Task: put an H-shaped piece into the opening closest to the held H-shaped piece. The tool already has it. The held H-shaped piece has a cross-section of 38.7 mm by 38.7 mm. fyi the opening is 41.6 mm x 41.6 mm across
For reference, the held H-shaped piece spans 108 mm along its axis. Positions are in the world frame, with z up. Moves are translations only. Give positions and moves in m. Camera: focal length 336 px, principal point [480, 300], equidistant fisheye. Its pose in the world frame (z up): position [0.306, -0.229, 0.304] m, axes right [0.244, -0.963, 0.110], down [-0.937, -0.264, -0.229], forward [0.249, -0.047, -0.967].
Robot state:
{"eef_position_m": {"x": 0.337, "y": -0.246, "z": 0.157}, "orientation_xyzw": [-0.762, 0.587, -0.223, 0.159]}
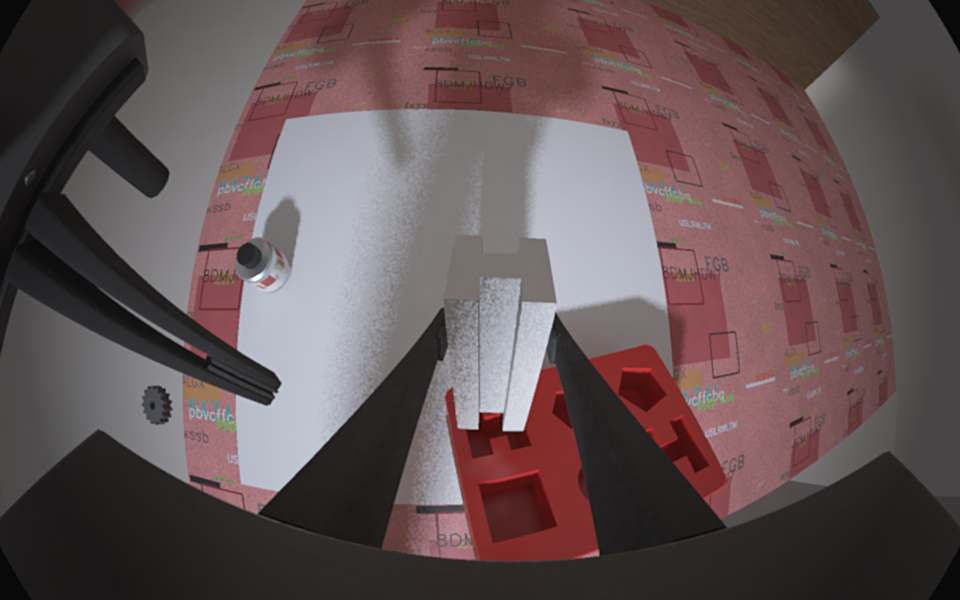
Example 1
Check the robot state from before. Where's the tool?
{"x": 0.337, "y": -0.246, "z": 0.157}
